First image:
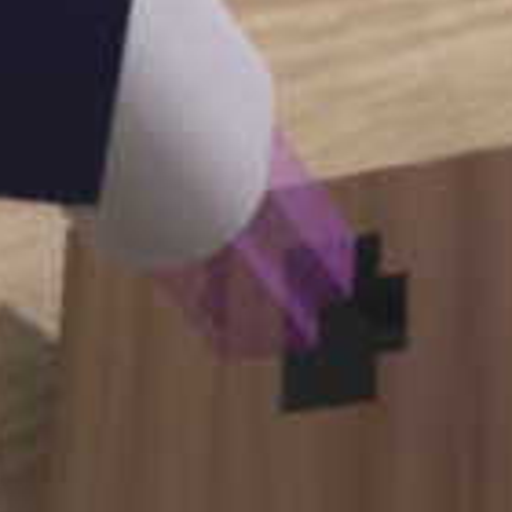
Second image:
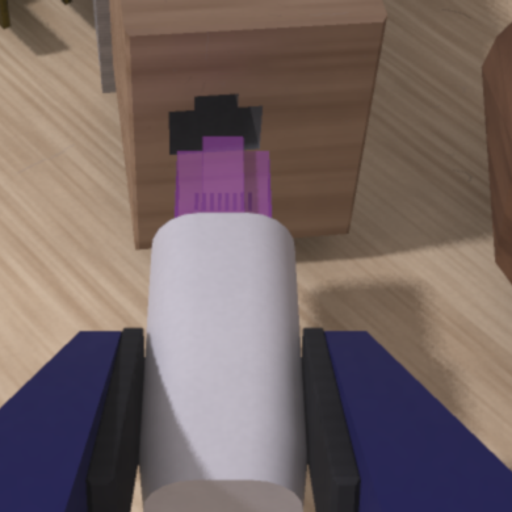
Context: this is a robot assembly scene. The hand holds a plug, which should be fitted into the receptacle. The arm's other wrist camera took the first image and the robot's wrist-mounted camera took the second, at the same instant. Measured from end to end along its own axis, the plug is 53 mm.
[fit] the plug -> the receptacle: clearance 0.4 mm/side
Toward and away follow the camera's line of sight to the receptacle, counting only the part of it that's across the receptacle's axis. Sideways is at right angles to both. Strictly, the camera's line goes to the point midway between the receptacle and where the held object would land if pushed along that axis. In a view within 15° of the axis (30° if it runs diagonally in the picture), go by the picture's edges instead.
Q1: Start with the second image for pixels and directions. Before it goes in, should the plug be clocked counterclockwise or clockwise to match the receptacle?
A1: clockwise

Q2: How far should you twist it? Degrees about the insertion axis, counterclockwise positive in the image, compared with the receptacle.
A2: -2

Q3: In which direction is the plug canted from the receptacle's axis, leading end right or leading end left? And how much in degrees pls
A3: 7° right

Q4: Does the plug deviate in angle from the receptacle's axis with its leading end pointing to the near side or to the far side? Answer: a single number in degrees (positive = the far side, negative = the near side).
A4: 5

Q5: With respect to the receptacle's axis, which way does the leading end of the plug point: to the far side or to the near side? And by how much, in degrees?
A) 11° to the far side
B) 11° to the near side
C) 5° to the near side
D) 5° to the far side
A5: D
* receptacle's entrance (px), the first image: x=329, y=323
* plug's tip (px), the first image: x=276, y=280
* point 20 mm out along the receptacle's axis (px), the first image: x=186, y=205
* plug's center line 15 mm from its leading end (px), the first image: x=182, y=158
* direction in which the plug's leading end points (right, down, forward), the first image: [0.45, 0.57, 0.68]
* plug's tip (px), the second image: x=223, y=170
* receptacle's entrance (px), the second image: x=215, y=130
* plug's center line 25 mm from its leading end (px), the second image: x=223, y=310
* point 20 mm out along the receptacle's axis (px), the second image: x=236, y=239
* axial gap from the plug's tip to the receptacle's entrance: 7.7 mm
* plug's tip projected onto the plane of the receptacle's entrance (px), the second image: x=215, y=130
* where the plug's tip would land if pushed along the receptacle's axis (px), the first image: x=328, y=323
